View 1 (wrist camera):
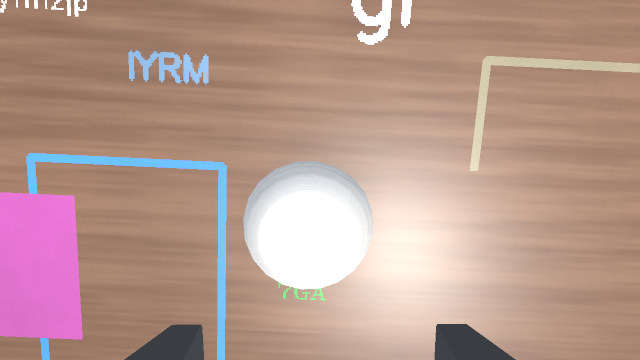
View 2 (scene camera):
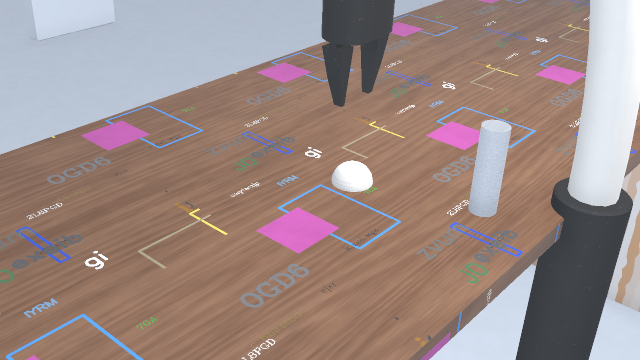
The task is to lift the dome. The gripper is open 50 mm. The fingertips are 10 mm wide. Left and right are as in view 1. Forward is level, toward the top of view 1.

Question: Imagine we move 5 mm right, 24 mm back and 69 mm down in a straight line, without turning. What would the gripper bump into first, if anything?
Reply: Nothing
